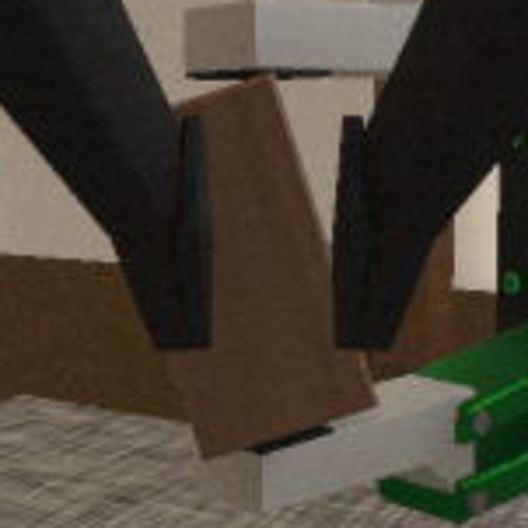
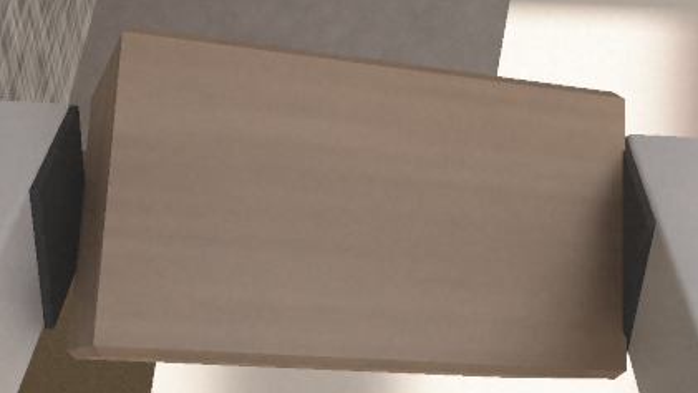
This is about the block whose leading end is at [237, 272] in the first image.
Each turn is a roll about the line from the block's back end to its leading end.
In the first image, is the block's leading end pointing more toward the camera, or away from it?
toward
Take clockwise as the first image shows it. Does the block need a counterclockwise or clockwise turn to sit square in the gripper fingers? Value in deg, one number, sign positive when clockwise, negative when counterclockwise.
+17.2
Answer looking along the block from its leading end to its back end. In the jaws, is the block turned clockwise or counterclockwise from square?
counterclockwise
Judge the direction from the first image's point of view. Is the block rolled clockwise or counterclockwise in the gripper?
counterclockwise
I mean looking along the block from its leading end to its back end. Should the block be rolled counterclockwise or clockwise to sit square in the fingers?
clockwise
